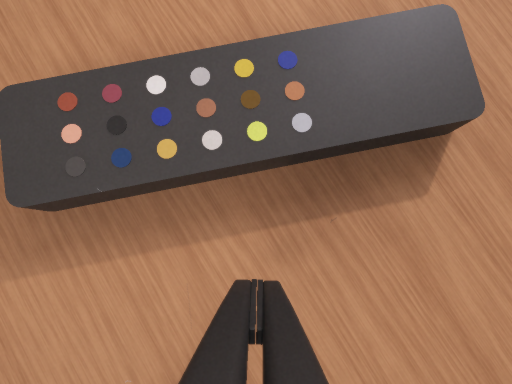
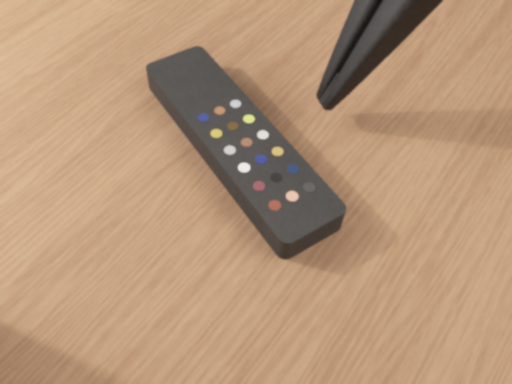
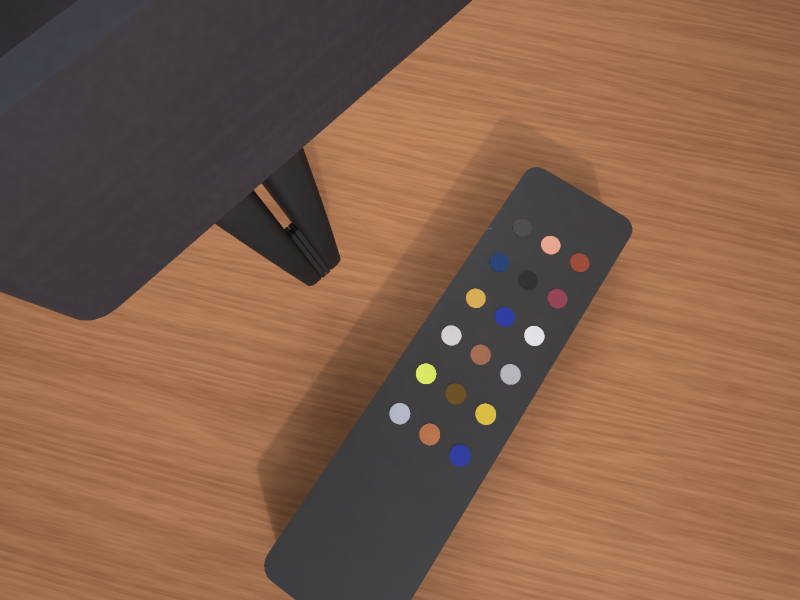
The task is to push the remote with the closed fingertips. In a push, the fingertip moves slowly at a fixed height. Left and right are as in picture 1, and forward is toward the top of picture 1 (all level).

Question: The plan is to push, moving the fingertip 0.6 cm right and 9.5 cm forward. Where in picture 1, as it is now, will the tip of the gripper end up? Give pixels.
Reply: (273, 27)

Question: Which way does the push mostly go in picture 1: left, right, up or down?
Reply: up

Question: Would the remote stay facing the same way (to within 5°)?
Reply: No

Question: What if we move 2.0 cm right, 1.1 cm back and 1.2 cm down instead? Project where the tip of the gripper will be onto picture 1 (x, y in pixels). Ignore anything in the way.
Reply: (310, 310)

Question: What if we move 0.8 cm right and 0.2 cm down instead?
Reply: (281, 283)

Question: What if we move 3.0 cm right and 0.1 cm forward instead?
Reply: (346, 281)
